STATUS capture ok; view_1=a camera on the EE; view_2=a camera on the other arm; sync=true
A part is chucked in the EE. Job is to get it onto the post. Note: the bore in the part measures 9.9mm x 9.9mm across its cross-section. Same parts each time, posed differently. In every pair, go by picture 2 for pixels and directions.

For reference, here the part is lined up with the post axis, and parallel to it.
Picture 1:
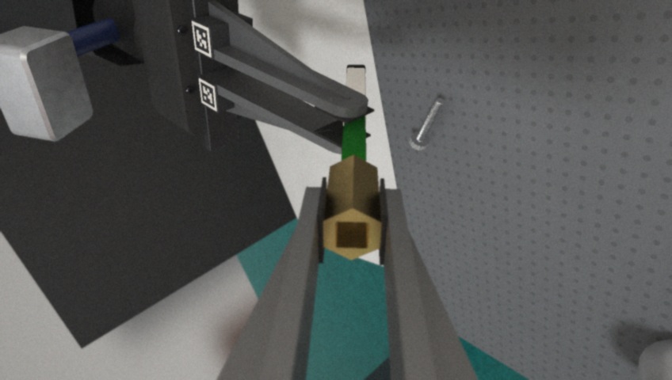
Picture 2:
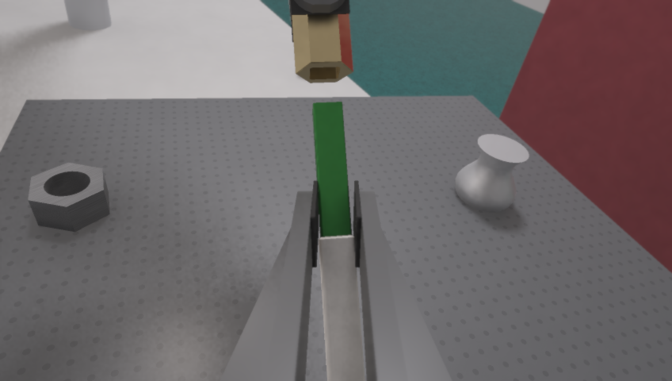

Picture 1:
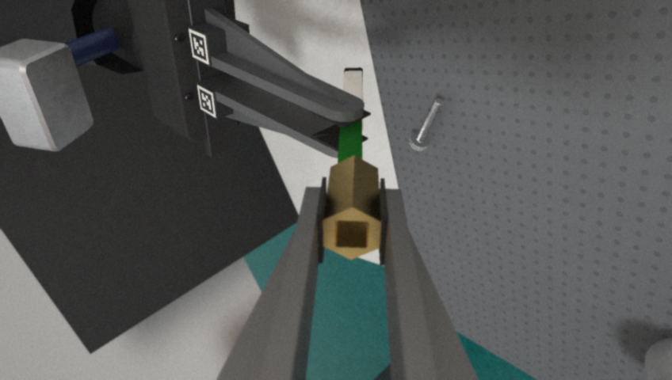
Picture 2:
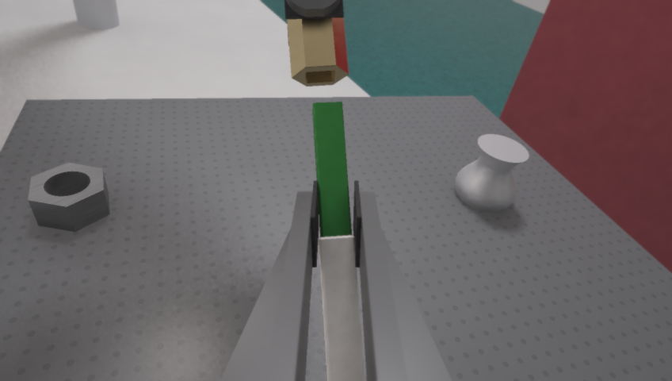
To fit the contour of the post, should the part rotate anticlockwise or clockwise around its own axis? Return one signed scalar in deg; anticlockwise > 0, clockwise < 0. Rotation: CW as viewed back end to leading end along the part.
1.4
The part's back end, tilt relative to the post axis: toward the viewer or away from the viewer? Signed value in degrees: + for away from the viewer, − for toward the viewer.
-0.6
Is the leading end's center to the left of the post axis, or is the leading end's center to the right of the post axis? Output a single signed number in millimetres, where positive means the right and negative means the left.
-2
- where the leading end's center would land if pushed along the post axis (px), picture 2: [322, 108]
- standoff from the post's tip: 11 mm

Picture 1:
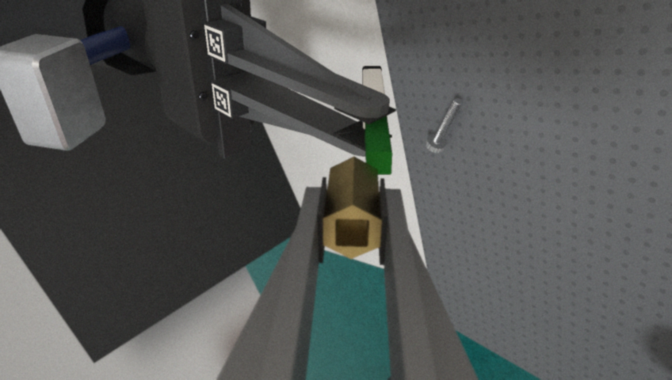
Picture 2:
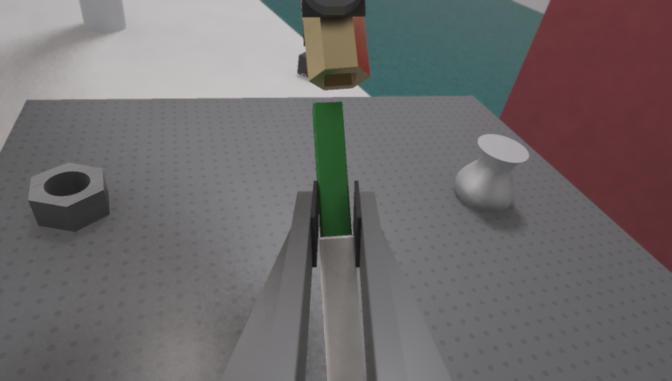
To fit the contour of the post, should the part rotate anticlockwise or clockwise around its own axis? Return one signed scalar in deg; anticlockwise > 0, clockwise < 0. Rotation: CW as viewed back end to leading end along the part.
1.6
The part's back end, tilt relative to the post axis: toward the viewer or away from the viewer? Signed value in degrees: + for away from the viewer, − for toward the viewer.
-0.2
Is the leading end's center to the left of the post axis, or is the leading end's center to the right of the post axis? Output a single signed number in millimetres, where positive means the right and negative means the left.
5
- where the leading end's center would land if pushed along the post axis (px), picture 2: [341, 96]
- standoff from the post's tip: 5 mm

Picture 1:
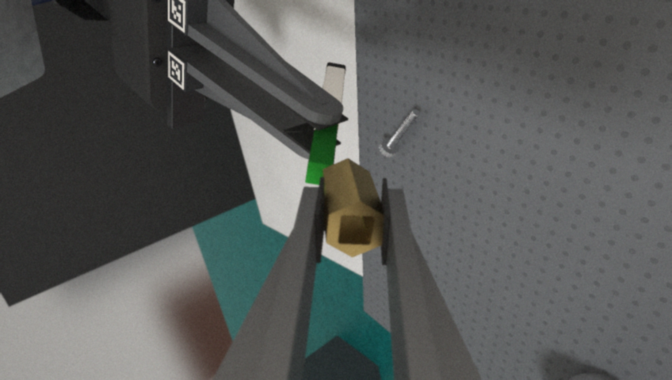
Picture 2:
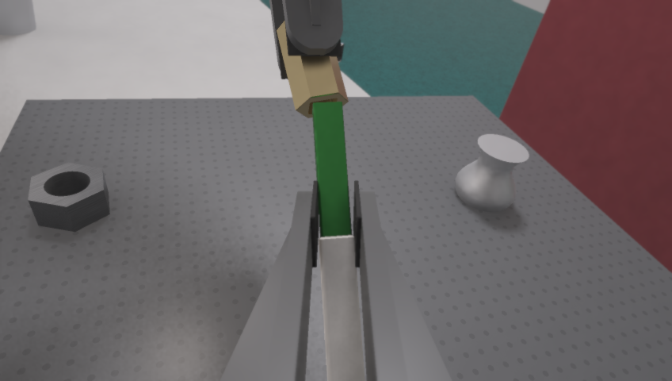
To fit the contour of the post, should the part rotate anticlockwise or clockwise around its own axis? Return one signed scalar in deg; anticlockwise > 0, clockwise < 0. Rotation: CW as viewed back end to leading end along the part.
-3.6
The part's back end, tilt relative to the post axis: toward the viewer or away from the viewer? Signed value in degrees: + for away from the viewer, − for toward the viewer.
5.6
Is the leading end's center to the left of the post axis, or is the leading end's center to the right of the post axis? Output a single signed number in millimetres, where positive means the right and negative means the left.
-1
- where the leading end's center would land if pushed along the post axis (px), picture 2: [323, 116]
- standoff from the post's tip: 3 mm

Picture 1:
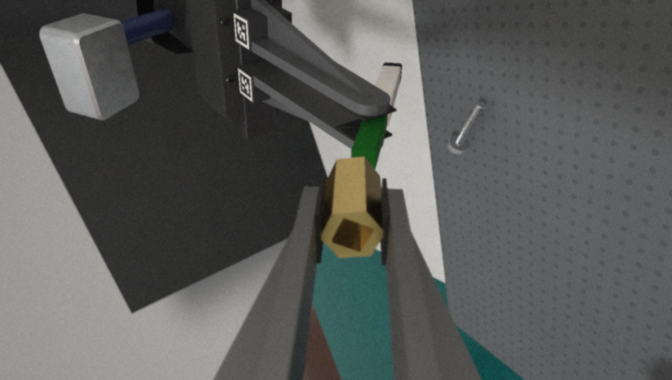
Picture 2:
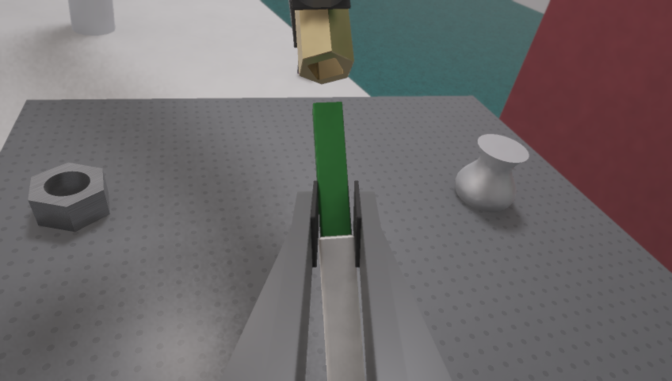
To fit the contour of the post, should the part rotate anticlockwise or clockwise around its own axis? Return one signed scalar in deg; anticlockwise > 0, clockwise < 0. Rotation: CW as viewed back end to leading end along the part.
22.7
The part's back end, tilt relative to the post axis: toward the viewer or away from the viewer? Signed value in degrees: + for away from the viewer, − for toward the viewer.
9.7
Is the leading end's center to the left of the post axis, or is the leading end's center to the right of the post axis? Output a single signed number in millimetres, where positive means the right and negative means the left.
1
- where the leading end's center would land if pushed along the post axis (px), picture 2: [328, 105]
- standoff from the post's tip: 12 mm

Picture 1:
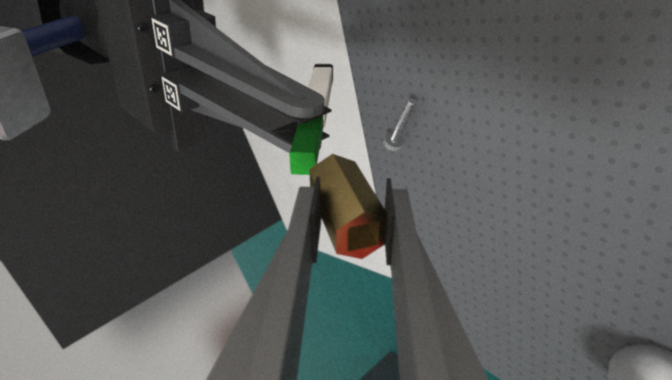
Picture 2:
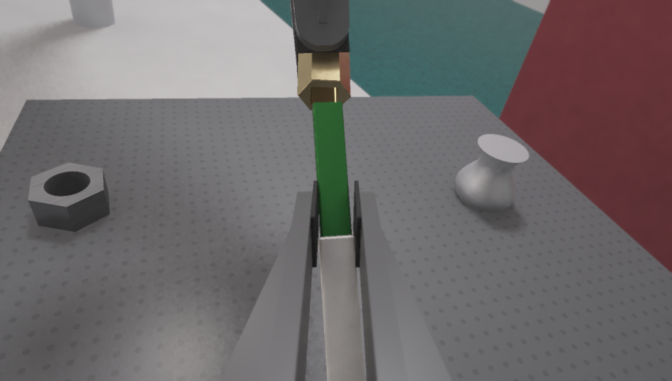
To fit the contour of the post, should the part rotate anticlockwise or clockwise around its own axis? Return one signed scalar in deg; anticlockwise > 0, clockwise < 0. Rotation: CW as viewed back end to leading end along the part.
-1.2
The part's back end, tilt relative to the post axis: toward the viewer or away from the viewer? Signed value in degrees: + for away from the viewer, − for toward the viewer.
19.9
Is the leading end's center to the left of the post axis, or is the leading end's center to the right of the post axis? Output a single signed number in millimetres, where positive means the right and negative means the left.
-1
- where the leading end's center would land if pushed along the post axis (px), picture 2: [325, 117]
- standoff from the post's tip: 8 mm
